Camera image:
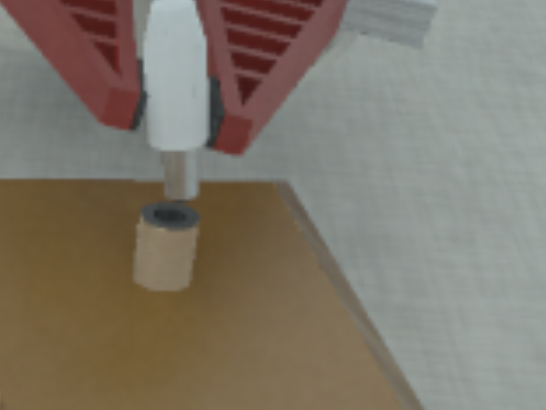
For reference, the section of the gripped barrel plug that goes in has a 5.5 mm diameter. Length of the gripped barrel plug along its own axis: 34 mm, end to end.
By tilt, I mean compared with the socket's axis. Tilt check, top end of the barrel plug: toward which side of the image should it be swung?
Right

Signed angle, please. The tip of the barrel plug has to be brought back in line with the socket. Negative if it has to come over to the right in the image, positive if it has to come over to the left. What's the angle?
10°

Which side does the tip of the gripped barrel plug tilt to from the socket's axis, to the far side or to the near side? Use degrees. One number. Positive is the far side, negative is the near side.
3

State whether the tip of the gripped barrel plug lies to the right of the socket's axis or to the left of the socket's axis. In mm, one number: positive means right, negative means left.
1.5

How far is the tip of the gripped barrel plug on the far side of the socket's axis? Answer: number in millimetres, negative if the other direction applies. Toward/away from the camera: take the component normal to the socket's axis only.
1.3
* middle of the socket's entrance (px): (170, 215)
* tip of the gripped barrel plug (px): (181, 197)
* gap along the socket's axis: 3.0 mm
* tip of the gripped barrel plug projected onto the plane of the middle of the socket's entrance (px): (179, 213)
